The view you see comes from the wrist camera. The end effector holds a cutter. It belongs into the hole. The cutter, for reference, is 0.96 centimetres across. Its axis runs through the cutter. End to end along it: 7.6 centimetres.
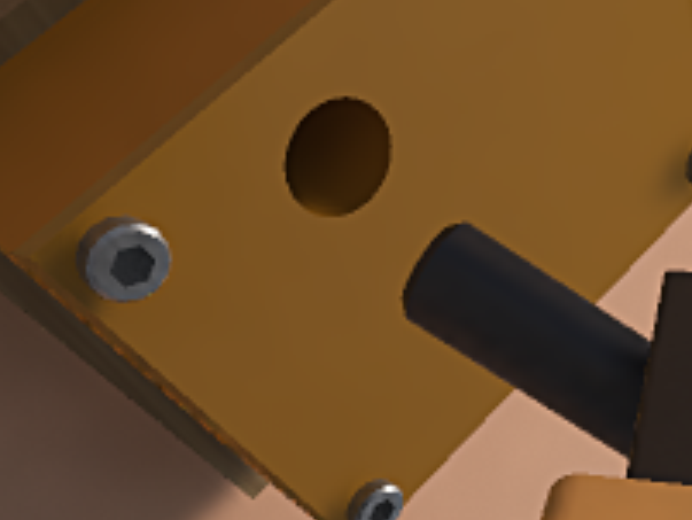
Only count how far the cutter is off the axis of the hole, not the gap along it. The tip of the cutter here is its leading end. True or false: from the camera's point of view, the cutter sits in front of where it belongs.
True

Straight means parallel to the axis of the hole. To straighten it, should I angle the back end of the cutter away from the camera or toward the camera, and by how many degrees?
Toward the camera, 30 degrees

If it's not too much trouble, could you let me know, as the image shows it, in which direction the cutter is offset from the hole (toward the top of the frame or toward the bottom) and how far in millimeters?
Toward the bottom of the frame, 3.8 mm
